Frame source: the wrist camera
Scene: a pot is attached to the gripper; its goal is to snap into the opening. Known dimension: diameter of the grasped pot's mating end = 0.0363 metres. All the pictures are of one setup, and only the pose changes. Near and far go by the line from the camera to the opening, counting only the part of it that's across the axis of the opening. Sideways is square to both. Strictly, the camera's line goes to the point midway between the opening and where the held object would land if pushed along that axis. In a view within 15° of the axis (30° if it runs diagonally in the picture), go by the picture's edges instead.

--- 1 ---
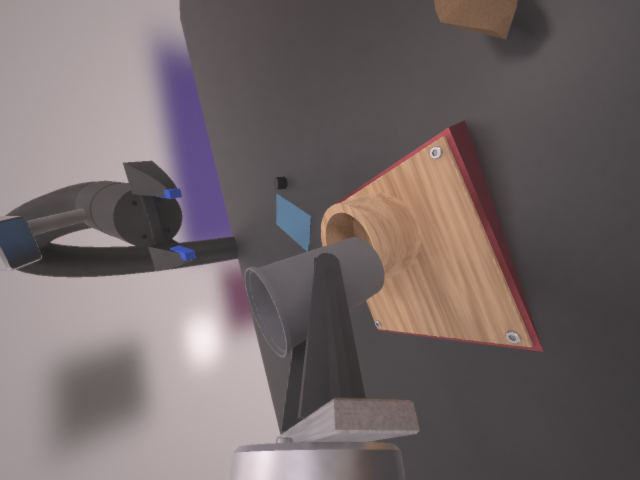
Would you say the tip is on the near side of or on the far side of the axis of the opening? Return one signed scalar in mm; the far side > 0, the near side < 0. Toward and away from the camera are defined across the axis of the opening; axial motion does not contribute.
-5.4
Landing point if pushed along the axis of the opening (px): [361, 265]
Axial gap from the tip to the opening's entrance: 0.2 mm

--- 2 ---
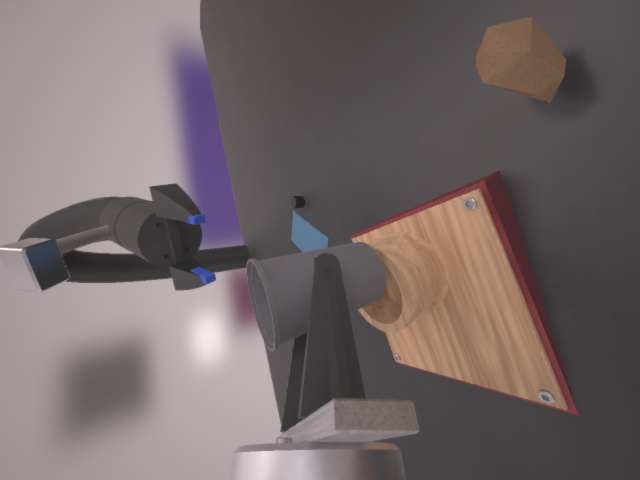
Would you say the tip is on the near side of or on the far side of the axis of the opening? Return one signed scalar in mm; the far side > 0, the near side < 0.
-8.7
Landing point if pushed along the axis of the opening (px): [372, 268]
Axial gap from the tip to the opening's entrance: 6.2 mm

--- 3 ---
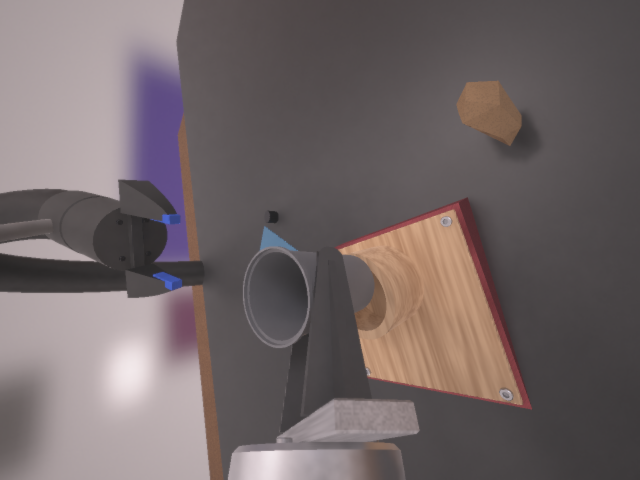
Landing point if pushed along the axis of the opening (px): [353, 281]
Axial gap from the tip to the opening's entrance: 4.6 mm

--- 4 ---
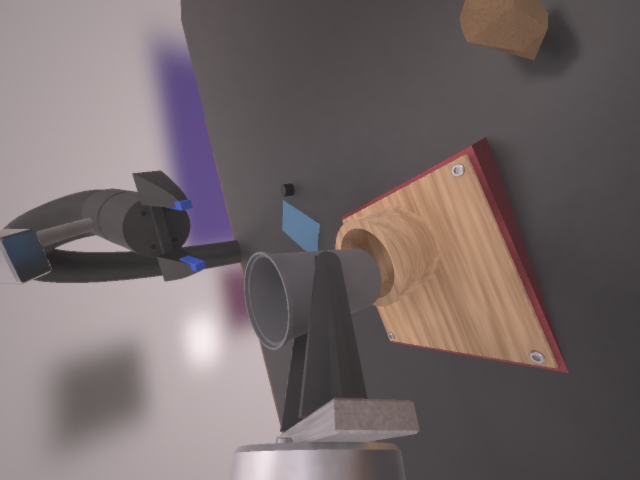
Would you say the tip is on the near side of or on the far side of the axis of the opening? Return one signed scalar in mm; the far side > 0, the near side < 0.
4.5
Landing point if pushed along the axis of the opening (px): [364, 273]
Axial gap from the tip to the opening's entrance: 6.3 mm

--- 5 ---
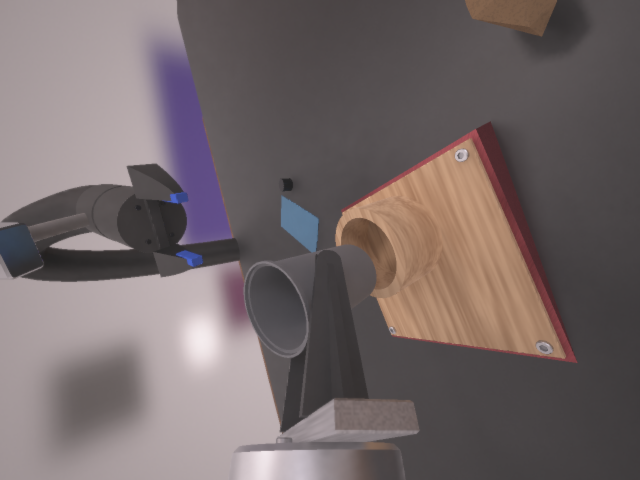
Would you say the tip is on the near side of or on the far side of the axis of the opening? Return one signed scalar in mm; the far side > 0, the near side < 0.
14.5
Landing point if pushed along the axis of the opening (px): [357, 269]
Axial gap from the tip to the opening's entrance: 5.6 mm

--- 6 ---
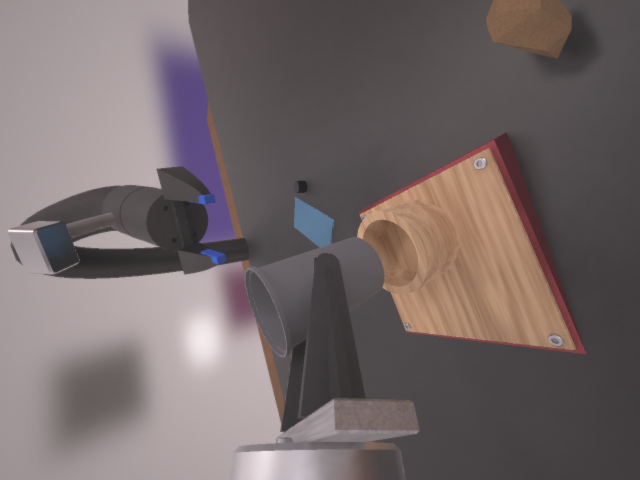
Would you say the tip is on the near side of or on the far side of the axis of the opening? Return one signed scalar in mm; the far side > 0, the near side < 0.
0.0
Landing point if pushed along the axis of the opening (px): [387, 253]
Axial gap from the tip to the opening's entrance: 23.4 mm

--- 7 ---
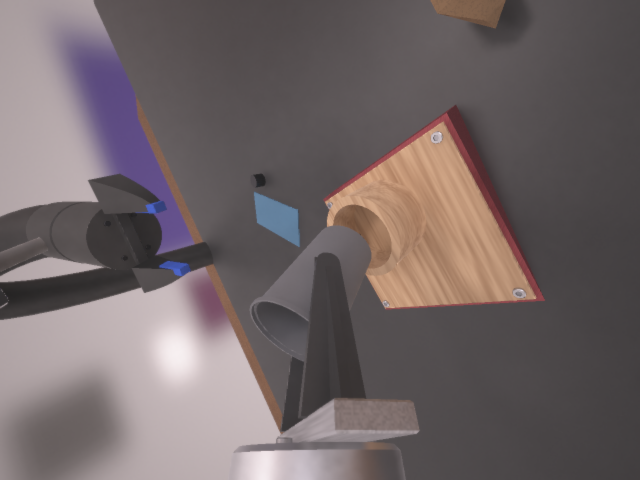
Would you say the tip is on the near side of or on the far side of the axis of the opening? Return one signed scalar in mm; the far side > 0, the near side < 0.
3.6
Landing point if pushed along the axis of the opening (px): [356, 240]
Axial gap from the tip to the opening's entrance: 14.1 mm

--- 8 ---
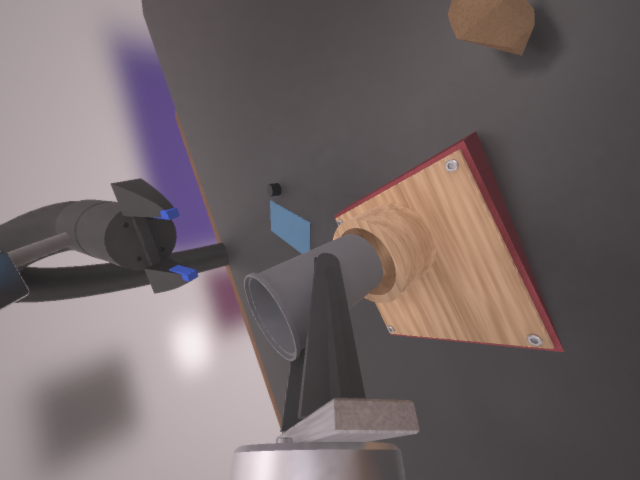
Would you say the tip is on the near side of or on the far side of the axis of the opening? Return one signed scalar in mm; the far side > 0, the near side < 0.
-1.8
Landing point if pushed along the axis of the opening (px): [363, 258]
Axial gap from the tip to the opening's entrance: 5.3 mm
